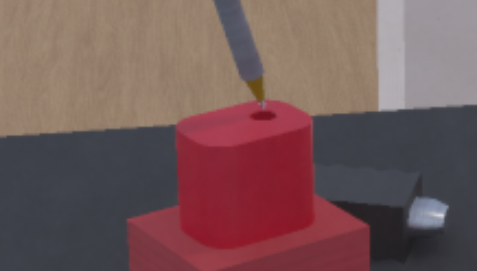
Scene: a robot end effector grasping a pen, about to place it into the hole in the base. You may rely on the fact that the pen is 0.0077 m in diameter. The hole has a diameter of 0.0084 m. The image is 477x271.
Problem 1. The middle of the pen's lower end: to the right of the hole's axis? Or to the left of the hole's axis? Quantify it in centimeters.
0.04 cm right

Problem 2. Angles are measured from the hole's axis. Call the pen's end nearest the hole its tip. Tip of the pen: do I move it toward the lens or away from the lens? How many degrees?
Toward the lens, 14°

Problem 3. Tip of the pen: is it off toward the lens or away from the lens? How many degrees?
Away from the lens, 14°

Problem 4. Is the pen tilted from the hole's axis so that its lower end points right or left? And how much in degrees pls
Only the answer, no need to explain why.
15° right

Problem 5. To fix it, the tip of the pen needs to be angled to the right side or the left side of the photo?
It needs to be angled to the left side.

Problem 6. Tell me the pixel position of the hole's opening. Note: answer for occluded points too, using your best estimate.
(263, 115)

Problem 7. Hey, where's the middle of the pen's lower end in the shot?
(264, 108)

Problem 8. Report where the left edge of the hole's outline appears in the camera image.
(249, 115)

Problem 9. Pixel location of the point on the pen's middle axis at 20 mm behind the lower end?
(246, 56)

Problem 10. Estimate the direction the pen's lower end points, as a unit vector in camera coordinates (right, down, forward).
[0.30, 0.83, 0.46]

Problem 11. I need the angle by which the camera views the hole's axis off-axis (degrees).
69

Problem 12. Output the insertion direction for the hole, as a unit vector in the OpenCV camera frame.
[0.04, 0.96, 0.27]

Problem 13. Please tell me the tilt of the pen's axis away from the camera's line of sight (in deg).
56

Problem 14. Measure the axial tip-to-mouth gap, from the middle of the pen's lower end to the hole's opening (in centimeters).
0.14

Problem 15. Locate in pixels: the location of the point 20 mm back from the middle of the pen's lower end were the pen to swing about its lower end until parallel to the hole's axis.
(262, 47)

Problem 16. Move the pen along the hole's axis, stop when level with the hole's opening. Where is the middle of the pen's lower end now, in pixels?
(264, 112)
